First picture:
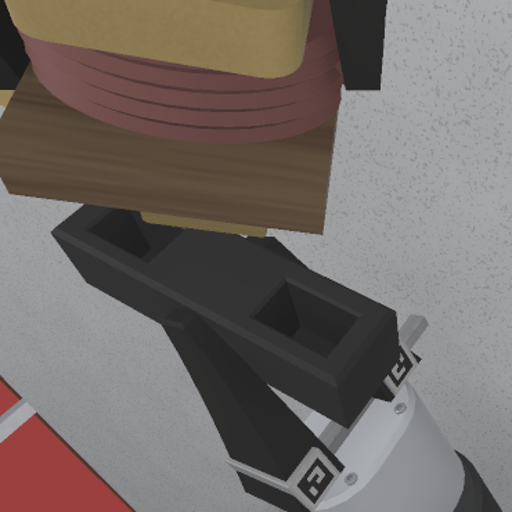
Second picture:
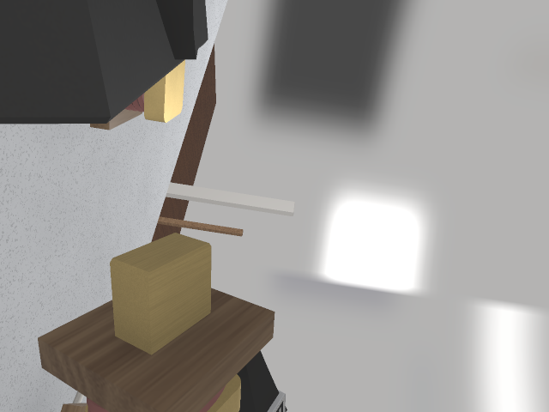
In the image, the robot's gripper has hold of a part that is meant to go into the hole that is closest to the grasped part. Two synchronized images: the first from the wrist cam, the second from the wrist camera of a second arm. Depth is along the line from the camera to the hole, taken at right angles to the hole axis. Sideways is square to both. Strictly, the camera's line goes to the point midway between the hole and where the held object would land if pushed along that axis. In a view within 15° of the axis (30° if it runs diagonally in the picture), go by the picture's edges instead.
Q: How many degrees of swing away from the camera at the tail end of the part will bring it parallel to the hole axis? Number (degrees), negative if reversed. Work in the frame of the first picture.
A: 7

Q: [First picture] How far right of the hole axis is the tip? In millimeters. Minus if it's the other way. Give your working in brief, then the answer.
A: Tip at (212, 206), hole at (305, 315)
Gap along the axis ≈ 48.7 mm
Pushed straight in, it lands at (259, 324)
Its miss has a component of 46.1 px left
Scale that way ≈ 3.45 px/mm
Offset = 46.1 / 3.45 = 13.4 mm
So: -13.4

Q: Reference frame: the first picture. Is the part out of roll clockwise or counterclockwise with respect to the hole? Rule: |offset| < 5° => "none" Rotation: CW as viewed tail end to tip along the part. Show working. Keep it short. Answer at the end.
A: Across its tip, its midline runs from (154, 198) to (268, 213)
Matched to the hole, that would run from (169, 178) to (256, 233)
So it's rolled about 30° counterclockwise
So: Counterclockwise

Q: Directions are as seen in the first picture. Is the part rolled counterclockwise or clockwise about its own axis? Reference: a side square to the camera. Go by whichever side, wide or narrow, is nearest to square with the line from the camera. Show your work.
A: Across its tip, its midline runs from (154, 198) to (268, 213)
Square to the camera, that would run from (153, 210) to (268, 202)
So it's rolled about 16° clockwise
So: Clockwise
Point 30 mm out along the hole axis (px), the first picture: (286, 248)
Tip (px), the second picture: (163, 250)
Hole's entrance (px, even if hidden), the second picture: (81, 97)
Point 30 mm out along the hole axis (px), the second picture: (108, 212)
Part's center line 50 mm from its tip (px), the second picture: (167, 384)
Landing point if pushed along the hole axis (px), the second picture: (136, 87)

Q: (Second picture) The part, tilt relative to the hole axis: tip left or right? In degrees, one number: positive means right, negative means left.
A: 7

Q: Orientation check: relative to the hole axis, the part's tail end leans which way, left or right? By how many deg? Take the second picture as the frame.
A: Left, 7°

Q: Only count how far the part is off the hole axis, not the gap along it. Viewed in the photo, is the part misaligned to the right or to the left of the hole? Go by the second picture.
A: Right

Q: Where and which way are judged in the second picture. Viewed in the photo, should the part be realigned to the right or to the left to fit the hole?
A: Left

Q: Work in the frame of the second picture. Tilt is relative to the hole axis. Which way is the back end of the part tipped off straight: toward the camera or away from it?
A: The back end is tipped toward the camera.

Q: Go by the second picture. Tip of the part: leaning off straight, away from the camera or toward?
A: Away
